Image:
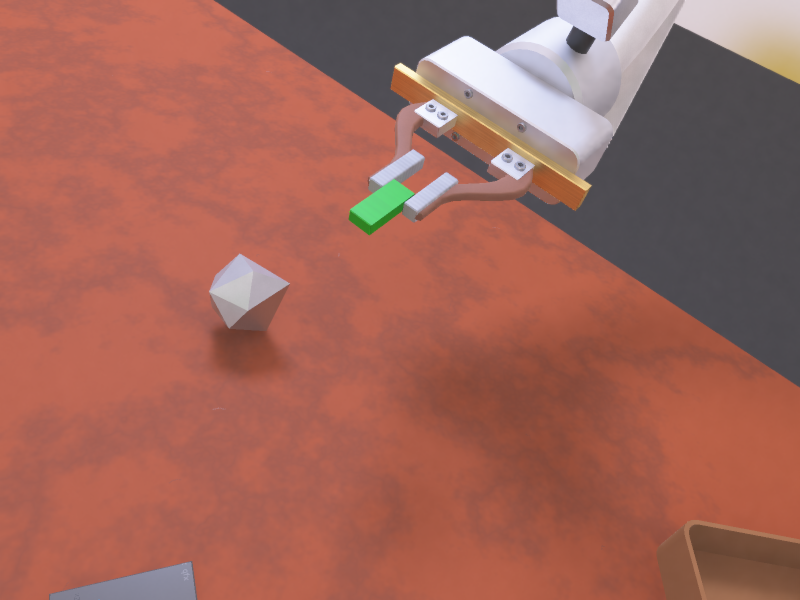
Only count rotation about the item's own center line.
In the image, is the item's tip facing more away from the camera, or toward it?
Toward
